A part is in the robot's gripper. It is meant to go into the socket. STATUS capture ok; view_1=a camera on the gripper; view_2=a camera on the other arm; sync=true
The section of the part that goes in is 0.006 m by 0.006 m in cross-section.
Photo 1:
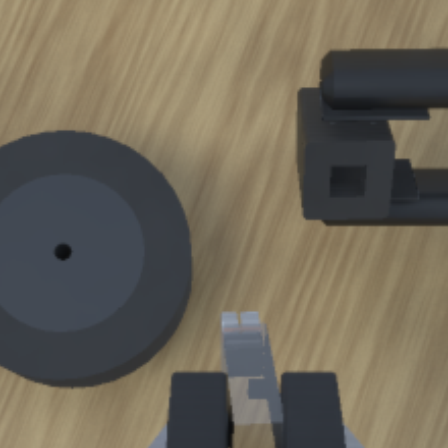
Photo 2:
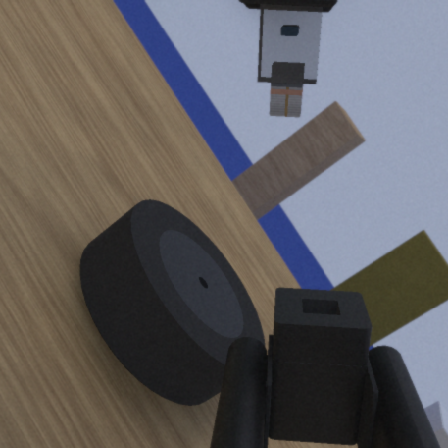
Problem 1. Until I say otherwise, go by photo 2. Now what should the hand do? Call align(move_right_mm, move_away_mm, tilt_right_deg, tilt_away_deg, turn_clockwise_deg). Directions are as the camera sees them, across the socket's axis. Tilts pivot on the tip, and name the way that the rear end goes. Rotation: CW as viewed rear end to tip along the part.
align(9.5, -20.5, 0, 5, -3)
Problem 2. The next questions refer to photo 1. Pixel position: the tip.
(238, 325)
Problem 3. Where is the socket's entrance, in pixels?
(347, 181)
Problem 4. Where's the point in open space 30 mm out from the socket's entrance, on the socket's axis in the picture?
(367, 275)
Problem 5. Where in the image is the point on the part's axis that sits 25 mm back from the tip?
(255, 435)
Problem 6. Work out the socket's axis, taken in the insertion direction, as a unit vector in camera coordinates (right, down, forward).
[0.00, -0.64, 0.77]
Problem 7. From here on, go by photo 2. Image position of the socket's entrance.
(320, 306)
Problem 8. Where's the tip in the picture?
(285, 113)
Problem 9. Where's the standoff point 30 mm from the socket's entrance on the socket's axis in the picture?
(336, 140)
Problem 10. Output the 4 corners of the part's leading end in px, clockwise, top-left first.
(271, 110), (301, 111), (300, 117), (269, 115)
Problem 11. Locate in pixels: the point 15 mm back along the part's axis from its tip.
(290, 31)
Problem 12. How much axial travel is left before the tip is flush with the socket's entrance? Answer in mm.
32 mm
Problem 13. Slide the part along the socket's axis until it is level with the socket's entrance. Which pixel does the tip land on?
(276, 265)
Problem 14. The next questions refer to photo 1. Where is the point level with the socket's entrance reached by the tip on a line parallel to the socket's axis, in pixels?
(238, 222)
